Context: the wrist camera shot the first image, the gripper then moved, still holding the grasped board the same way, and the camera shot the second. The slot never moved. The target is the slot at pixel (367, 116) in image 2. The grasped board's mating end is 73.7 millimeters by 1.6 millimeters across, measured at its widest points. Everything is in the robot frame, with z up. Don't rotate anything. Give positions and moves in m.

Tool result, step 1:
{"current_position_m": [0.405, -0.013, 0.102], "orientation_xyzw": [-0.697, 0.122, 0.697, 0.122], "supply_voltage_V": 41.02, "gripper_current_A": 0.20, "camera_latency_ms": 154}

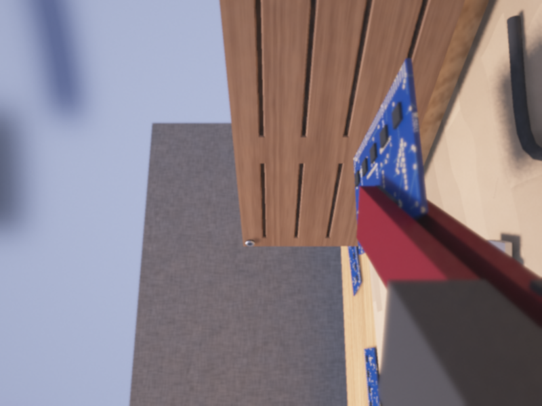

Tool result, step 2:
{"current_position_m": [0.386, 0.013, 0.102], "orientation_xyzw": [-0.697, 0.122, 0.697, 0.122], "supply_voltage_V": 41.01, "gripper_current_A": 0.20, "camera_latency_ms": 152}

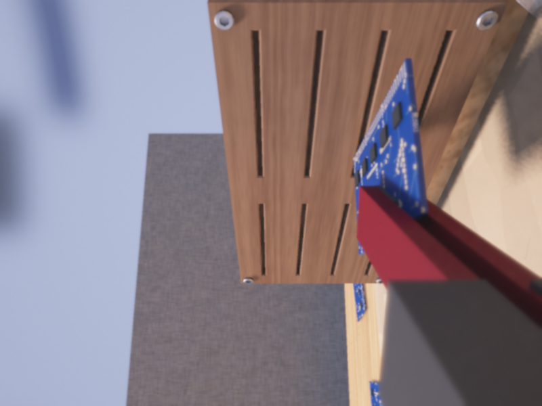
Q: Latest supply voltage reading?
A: 41.01 V

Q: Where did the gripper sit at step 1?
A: [0.405, -0.013, 0.102]

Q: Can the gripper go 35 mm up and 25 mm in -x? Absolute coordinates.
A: [0.361, 0.013, 0.137]
